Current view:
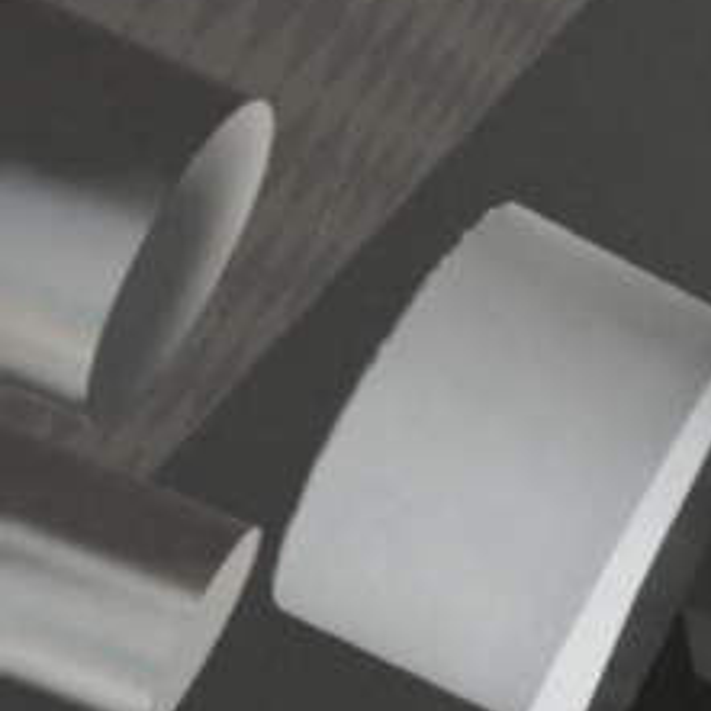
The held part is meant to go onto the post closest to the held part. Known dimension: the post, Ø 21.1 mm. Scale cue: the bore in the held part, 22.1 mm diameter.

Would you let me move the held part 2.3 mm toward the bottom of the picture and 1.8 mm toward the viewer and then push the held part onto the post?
No. That move goes the wrong way. Tilt the held part's back end 3° toward the top of the picture and 4° away from the viewer, pivoting on its leading end. Move the held part 2.3 mm toward the top of the picture and 1.8 mm toward the viewer. Then slide it straight on.
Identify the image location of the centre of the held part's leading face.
[400, 402]
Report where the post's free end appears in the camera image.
[183, 262]
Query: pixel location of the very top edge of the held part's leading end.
[514, 204]
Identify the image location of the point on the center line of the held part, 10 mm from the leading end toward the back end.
[550, 478]
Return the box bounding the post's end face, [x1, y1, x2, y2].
[85, 100, 272, 424]
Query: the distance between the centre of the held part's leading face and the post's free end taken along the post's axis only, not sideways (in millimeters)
14.1
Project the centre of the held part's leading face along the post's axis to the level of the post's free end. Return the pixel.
[171, 300]
